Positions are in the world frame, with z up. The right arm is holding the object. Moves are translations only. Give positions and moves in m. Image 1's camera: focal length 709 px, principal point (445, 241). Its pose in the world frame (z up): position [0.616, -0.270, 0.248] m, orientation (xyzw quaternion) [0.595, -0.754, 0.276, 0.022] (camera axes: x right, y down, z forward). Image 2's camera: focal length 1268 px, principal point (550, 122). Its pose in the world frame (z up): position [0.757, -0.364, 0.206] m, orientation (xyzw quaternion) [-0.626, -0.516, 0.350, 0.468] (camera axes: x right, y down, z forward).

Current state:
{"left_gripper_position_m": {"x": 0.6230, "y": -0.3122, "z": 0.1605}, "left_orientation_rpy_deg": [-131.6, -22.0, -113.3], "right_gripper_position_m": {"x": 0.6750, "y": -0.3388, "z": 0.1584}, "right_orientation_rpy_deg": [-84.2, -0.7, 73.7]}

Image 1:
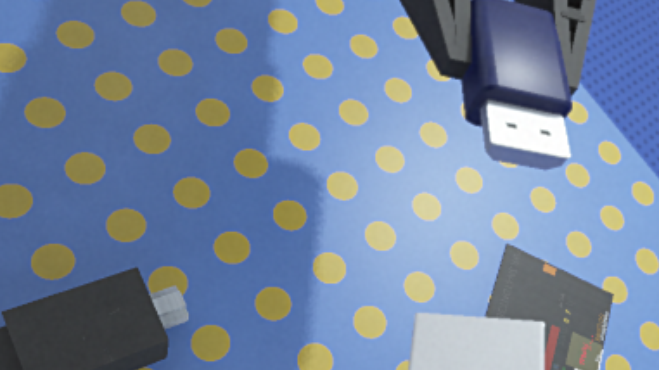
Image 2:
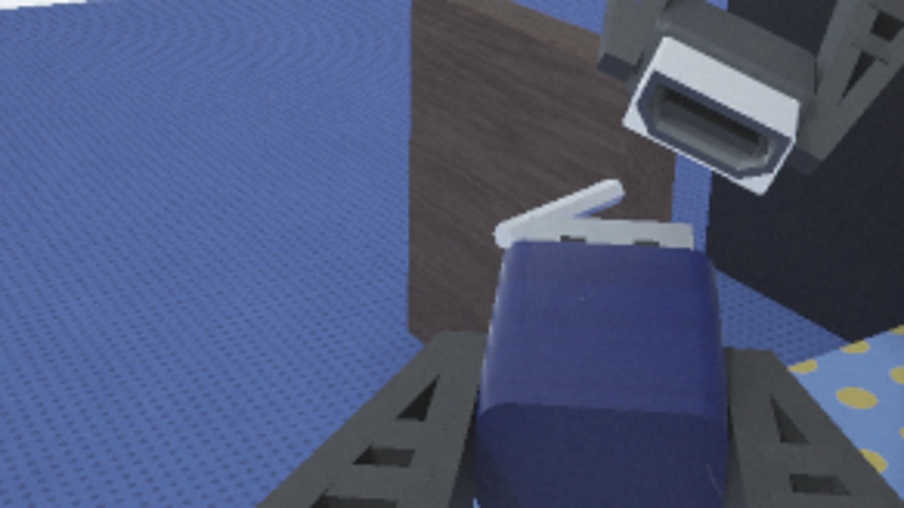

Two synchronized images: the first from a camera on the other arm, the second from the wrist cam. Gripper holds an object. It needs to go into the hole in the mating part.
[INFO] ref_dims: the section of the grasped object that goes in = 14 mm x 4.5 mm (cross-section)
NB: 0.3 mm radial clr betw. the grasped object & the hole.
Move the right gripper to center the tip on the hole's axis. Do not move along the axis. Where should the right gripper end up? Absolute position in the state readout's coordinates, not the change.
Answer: {"x": 0.6771, "y": -0.3339, "z": 0.1563}
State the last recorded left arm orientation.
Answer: [-131.6, -22.0, -113.3]
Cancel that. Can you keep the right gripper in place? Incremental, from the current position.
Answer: {"x": 0.0000, "y": 0.0000, "z": 0.0000}
